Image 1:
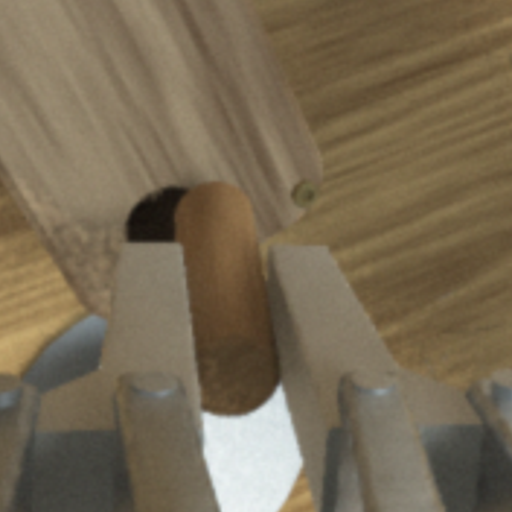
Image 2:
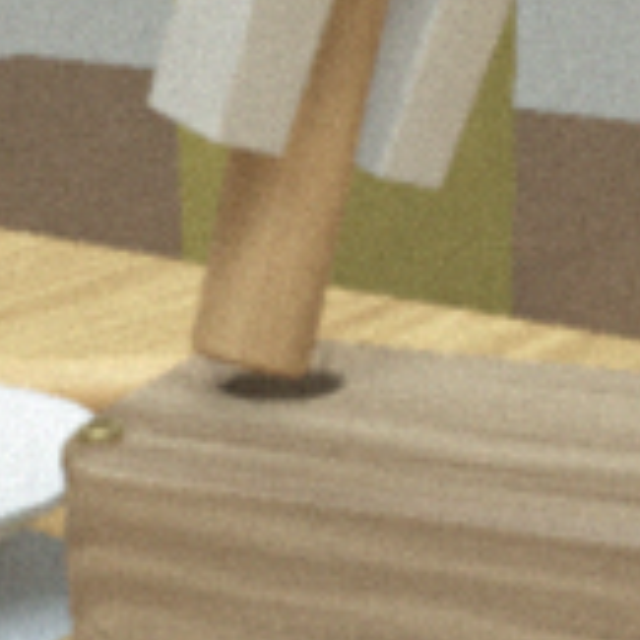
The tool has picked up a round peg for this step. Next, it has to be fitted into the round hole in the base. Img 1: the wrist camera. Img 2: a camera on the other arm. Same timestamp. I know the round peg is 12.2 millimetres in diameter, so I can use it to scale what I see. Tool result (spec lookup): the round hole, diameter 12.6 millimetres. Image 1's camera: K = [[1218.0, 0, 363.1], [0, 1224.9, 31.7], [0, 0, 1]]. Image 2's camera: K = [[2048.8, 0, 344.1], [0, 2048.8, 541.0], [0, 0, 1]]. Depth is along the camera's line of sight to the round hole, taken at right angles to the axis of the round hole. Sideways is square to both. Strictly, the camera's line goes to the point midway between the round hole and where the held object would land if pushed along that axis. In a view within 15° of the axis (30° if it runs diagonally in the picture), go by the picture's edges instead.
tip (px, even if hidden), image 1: [213, 214]
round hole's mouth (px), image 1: [165, 225]
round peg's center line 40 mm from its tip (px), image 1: [231, 363]
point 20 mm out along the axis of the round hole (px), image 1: [207, 289]
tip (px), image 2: [248, 363]
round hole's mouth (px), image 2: [281, 381]
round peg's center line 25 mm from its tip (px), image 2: [301, 111]
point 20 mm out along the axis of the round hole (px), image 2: [277, 188]
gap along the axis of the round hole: 4.0 mm
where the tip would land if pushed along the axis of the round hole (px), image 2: [249, 401]
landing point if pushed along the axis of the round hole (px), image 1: [205, 202]
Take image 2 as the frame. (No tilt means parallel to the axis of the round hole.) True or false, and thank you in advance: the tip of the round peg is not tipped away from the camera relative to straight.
True
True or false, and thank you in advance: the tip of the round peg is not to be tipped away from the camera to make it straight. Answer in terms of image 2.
False
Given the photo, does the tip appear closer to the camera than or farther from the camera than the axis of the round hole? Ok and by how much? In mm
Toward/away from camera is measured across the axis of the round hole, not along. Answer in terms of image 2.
closer, 6.5 mm
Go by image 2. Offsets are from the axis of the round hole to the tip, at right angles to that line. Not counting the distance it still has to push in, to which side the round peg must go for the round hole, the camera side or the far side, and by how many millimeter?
To the far side, 6.5 mm.
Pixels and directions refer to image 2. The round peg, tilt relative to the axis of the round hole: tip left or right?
left
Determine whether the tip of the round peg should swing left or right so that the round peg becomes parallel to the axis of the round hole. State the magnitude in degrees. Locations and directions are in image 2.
right, 13.3 degrees
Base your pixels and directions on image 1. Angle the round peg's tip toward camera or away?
toward
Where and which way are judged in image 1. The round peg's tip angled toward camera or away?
away
